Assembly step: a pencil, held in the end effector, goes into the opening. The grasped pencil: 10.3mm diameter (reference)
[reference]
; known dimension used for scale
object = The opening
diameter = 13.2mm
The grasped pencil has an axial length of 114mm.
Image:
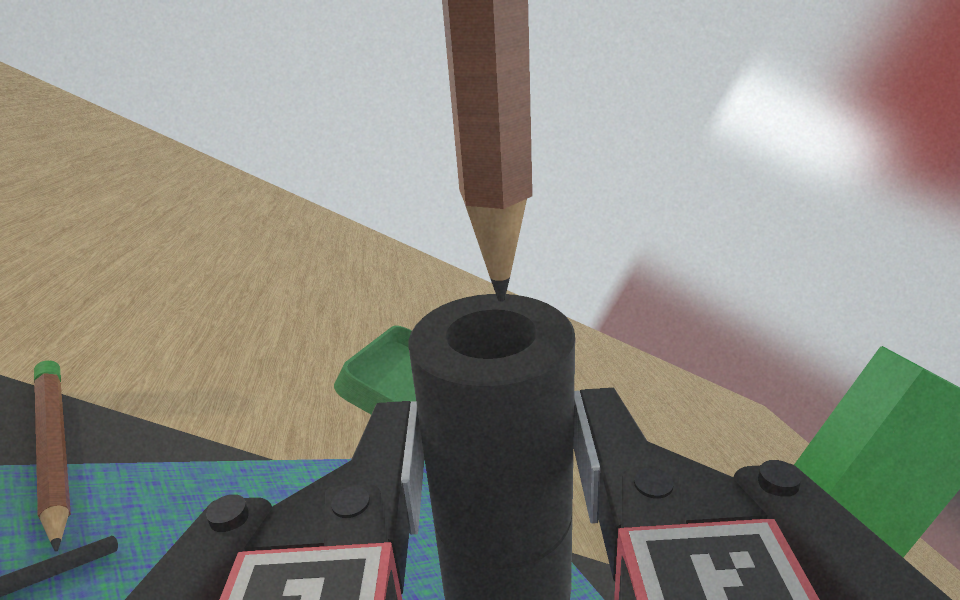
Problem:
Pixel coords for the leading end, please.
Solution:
[501, 299]
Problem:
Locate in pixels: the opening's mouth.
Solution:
[491, 332]
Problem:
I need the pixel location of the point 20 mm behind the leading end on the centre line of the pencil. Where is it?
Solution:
[494, 172]
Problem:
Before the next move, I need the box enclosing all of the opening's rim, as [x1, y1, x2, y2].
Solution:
[445, 309, 536, 358]
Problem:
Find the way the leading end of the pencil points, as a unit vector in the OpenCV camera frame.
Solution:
[0.07, 0.83, 0.55]
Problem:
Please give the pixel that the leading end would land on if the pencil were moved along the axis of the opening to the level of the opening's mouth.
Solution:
[502, 315]
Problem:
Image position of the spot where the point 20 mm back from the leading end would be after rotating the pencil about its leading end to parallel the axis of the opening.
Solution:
[494, 168]
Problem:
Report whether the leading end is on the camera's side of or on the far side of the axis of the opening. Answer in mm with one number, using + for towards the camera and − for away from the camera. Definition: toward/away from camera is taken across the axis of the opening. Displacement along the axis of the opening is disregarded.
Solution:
-5
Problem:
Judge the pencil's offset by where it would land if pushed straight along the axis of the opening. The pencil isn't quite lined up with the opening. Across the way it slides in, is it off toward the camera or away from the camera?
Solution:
away
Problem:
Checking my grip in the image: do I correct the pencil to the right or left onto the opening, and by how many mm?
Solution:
Left, 2 mm
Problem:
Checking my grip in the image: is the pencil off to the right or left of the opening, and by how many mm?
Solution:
Right, 2 mm
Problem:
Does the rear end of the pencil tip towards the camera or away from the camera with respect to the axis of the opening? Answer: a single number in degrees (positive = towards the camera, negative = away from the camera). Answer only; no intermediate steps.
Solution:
4
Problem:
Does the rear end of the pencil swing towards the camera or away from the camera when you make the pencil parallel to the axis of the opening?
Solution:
away
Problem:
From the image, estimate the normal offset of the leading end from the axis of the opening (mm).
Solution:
5
